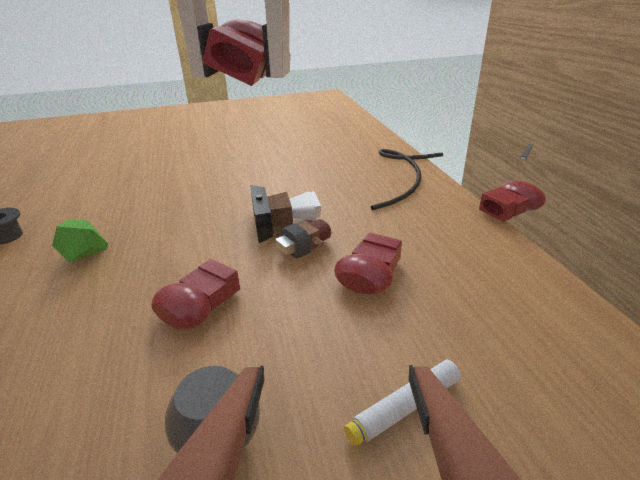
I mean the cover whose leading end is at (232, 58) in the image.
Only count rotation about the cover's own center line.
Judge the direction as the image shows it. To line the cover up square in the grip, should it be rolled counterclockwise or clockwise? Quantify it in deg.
24 deg counterclockwise
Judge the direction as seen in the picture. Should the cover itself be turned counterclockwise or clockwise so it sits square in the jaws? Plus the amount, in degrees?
24 deg counterclockwise
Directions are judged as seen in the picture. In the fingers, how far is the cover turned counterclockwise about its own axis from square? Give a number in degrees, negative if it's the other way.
-24
